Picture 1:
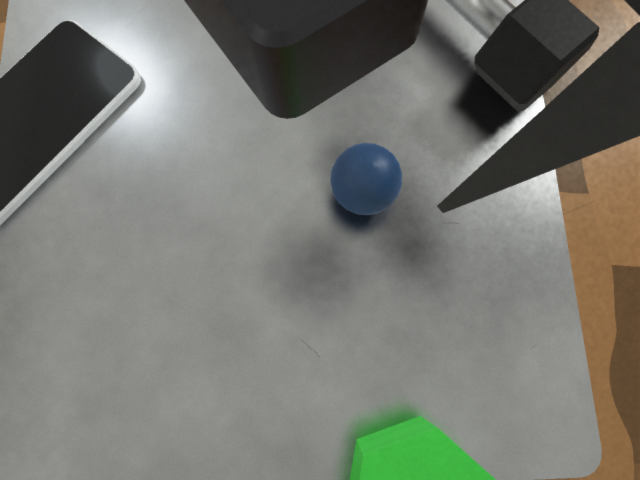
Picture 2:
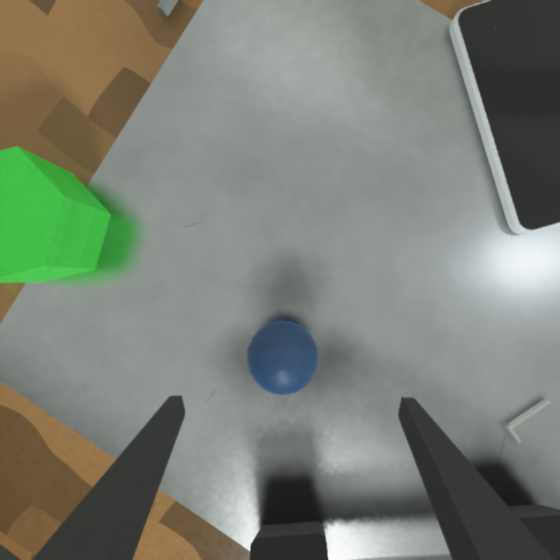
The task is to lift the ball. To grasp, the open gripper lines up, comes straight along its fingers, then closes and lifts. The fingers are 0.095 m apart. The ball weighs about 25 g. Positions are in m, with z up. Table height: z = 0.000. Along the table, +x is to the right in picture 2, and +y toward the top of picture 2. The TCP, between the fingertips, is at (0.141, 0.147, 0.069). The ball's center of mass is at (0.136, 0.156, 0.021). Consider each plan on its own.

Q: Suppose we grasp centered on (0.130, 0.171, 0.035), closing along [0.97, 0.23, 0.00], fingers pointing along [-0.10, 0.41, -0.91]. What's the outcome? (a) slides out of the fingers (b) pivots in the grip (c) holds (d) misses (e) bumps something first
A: a

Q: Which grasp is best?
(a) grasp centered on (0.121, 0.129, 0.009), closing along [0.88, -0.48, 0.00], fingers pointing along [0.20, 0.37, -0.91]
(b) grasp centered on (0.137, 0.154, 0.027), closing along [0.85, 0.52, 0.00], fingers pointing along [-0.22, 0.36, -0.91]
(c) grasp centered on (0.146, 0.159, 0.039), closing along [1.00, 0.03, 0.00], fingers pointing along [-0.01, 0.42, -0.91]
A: (b)

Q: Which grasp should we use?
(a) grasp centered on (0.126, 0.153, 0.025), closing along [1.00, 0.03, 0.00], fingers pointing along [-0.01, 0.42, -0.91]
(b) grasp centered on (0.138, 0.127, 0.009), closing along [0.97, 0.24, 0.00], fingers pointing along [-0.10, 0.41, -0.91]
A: (a)

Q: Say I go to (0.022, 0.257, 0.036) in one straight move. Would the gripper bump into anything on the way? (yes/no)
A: yes

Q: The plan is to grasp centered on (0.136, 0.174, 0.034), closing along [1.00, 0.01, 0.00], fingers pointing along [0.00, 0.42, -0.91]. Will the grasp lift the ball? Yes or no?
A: No

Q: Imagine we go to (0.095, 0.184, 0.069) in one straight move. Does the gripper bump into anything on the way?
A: No.

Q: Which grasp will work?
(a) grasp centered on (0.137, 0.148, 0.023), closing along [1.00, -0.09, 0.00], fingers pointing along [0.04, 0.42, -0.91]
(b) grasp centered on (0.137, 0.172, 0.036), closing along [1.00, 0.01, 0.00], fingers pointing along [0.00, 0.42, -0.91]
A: (a)

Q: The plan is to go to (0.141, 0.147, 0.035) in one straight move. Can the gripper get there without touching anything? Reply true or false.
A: true

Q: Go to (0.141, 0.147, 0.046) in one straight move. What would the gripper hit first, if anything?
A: Nothing
